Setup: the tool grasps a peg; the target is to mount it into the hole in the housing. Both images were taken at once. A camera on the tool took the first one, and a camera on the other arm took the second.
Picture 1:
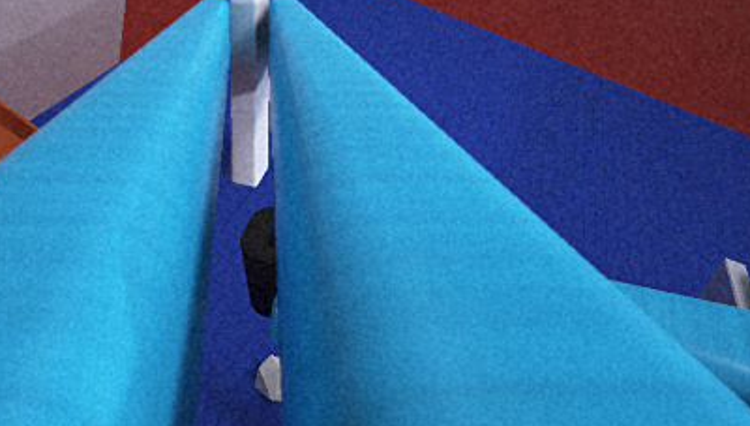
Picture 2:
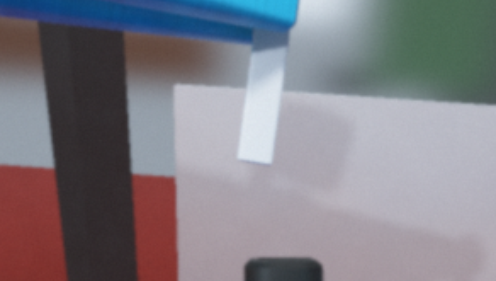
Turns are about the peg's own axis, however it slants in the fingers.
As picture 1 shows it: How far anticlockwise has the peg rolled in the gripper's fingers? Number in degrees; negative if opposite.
-20
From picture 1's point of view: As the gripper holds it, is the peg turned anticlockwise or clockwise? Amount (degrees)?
20° clockwise
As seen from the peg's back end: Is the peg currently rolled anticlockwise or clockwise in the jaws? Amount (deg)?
20° clockwise
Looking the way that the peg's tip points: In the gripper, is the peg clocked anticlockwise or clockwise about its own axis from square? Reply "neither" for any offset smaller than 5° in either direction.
Clockwise
